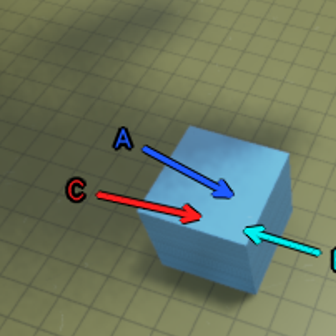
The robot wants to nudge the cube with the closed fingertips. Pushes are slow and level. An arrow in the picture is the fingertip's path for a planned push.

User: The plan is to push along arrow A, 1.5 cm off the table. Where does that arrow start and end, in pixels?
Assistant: From [144, 149] to [229, 194]

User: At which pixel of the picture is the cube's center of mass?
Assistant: [223, 211]

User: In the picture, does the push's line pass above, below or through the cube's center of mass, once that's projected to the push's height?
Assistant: Above it

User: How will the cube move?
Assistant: It slides, and turns clockwise by about 35° (seen from above).
